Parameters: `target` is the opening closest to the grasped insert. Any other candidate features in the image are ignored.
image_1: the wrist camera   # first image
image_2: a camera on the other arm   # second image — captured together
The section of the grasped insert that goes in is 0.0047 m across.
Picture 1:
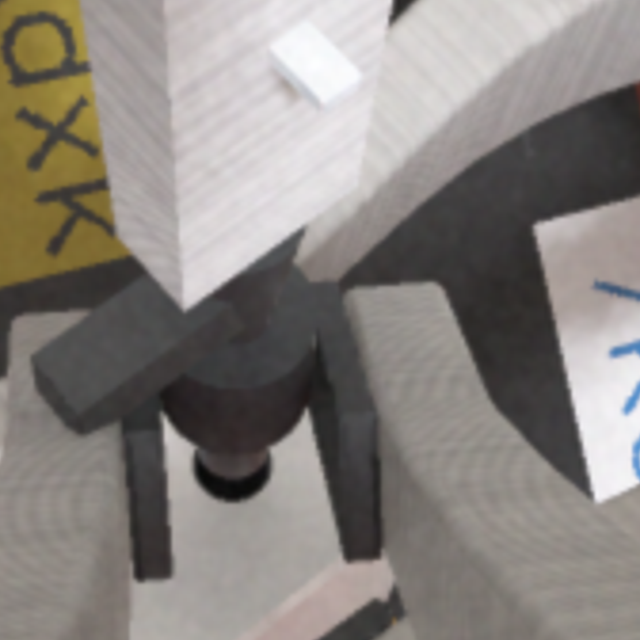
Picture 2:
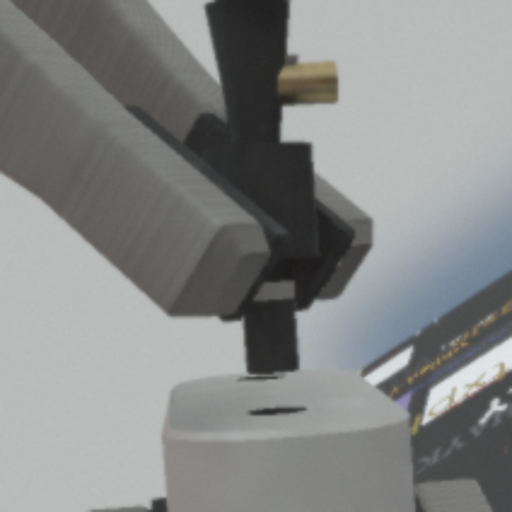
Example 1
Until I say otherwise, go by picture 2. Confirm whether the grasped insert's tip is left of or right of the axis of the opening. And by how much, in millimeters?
Left, 0.1 mm
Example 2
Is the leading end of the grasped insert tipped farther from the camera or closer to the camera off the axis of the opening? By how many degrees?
0°
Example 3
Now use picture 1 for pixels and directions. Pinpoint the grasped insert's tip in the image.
x=233, y=445
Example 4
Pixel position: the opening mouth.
x=232, y=464
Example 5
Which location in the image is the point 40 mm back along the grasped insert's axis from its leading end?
x=240, y=130
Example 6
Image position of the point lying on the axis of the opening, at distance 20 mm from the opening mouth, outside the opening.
x=235, y=334
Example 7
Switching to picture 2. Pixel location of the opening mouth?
x=277, y=410
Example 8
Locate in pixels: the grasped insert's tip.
x=273, y=371
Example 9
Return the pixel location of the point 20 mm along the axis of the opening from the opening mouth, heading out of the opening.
x=260, y=181
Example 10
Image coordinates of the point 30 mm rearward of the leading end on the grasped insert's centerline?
x=248, y=24
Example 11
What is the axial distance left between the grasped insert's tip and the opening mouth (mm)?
3.5 mm
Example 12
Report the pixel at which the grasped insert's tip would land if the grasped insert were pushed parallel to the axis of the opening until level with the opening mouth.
x=276, y=410
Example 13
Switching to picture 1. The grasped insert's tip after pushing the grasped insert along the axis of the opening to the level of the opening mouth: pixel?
x=232, y=466
